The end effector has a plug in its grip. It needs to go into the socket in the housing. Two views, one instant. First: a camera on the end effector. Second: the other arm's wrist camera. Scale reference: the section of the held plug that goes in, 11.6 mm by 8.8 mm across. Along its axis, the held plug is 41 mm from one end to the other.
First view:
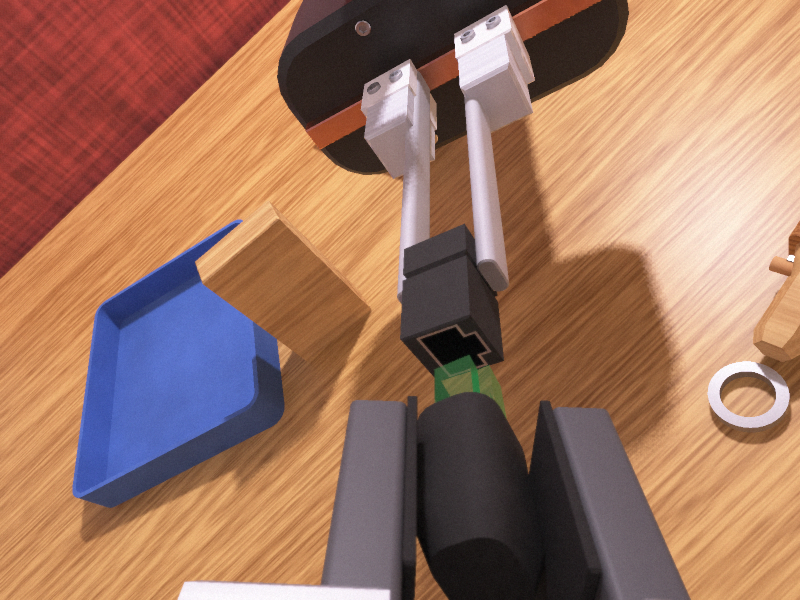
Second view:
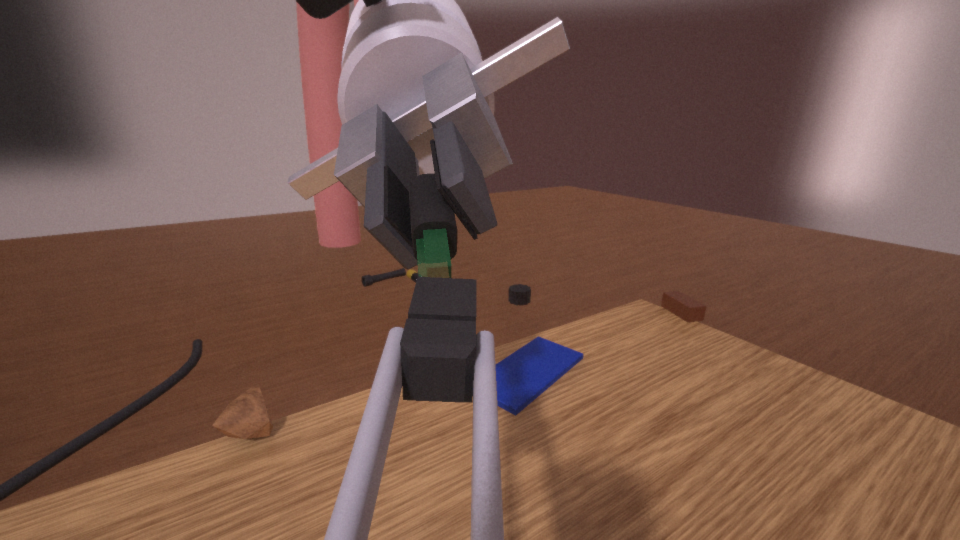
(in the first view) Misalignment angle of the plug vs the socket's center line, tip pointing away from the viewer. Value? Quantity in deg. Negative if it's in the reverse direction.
21
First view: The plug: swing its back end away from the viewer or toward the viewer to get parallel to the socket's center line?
away
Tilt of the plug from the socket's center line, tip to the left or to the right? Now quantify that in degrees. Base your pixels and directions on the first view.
1° left
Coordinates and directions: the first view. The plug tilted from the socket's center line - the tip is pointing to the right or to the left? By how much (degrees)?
1° left
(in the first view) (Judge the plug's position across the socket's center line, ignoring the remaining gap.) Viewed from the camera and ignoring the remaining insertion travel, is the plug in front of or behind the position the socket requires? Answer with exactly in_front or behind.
in_front
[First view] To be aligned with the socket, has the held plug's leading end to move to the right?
no
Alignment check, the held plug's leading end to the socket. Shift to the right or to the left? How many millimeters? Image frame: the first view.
2 mm left
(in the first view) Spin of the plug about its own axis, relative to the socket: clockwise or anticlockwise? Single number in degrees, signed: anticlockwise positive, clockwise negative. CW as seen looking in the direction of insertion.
-2
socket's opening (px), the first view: (452, 351)
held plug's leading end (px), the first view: (466, 386)
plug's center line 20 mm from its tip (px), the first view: (472, 462)
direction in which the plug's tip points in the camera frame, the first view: [0.05, -0.44, 0.90]
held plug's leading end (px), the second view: (439, 281)
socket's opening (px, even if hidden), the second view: (446, 302)
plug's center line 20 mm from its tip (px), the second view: (433, 232)
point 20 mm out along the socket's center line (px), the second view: (451, 265)
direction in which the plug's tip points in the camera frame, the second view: [0.15, 0.73, -0.66]
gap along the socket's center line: 9 mm
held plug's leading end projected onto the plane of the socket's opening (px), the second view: (436, 300)
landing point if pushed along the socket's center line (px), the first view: (464, 345)
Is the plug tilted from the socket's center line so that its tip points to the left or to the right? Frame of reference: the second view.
right
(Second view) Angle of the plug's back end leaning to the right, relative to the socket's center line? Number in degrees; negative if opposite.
-12
